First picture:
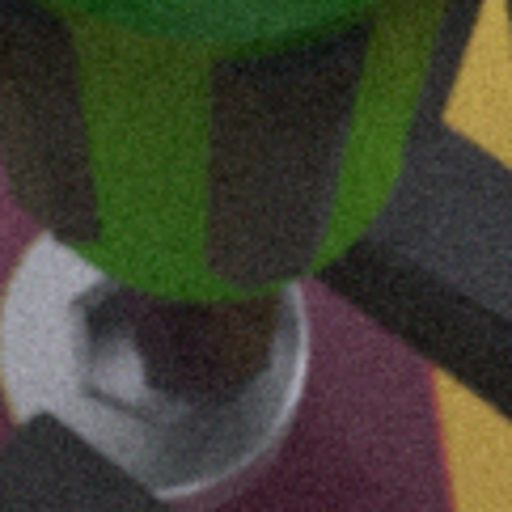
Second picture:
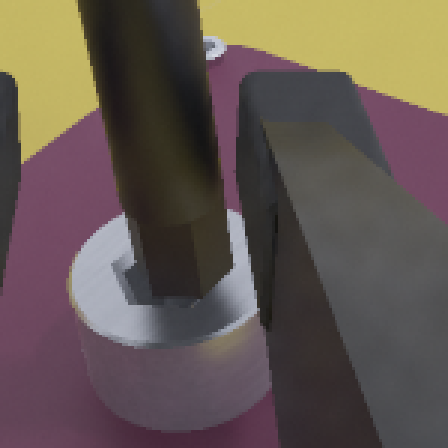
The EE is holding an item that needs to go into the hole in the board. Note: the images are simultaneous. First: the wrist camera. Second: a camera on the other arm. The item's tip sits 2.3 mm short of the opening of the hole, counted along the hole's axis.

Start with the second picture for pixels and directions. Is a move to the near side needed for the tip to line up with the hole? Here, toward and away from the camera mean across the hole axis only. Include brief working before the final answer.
Tip at (185, 269), hole at (170, 267)
Gap along the axis ≈ 2.3 mm
Pushed straight in, it lands at (188, 287)
Its miss has a component of 22.5 px to the near side
Scale that way ≈ 7.28 px/mm
Offset = 22.5 / 7.28 = 3.1 mm
Answer: no

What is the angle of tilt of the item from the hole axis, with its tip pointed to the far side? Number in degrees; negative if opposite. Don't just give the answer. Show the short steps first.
If it were straight, the item would be seen about 46° from end-on
It's seen about 45° from end-on
Its back end leans 46 - 45 = 1° to the near side, so its tip points to the far side
Answer: +1
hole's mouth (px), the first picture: (151, 338)
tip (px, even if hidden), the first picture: (201, 342)
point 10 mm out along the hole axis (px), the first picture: (148, 307)
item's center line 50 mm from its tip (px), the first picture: (205, 167)
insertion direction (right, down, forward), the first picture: [0.00, 0.35, 0.94]
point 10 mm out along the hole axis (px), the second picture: (157, 189)
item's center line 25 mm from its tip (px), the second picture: (146, 50)
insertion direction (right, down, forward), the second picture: [0.14, 0.77, 0.62]
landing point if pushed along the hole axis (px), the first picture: (201, 348)

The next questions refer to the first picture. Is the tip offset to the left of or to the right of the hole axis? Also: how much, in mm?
right, 3.3 mm

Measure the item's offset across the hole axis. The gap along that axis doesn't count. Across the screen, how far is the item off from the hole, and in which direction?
3.3 mm to the right

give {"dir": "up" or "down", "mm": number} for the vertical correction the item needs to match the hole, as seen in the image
{"dir": "up", "mm": 0.7}
